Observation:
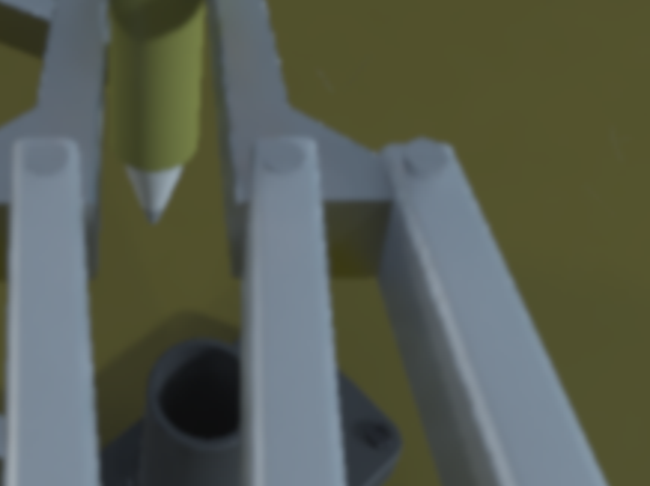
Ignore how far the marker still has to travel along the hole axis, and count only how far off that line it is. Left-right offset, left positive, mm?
13.1 mm
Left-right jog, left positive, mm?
-13.1 mm
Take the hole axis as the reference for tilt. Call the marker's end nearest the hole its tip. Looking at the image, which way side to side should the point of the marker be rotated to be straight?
Left
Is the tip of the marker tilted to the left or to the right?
The tip is tilted to the right.
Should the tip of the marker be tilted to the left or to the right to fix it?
The tip should be tilted to the left.
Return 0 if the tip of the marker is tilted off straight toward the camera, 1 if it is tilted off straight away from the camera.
0
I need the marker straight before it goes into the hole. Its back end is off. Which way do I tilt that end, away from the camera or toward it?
Toward the camera.
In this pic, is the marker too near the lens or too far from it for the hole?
Too far
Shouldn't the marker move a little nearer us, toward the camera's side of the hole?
Yes
